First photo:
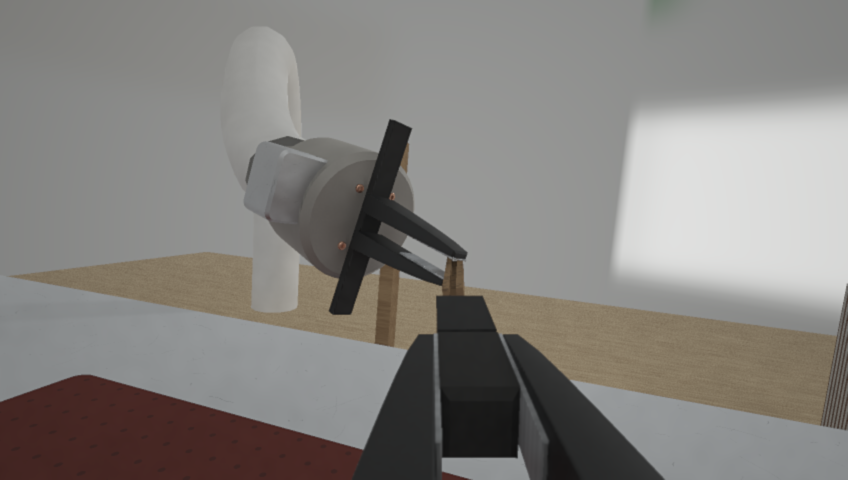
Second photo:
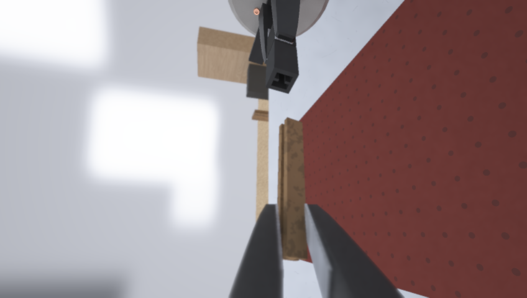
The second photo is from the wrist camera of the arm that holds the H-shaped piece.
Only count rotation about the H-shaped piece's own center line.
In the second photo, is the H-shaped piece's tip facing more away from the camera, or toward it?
Away
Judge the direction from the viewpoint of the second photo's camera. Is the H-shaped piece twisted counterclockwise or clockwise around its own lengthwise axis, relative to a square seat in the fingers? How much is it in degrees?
Clockwise, 25.7 degrees
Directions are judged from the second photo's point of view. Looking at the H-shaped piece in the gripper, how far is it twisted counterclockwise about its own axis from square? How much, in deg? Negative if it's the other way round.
-25.7
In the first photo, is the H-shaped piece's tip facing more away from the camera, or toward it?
Toward
